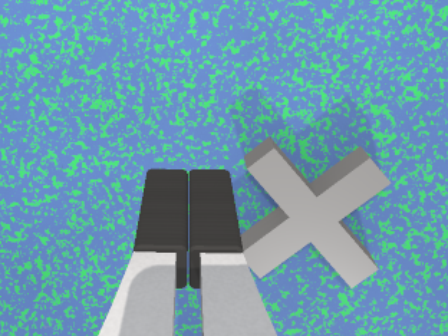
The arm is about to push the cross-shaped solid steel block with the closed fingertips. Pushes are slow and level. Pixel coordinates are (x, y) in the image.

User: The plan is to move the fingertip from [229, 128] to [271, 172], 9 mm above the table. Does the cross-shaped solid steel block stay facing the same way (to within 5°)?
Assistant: Yes
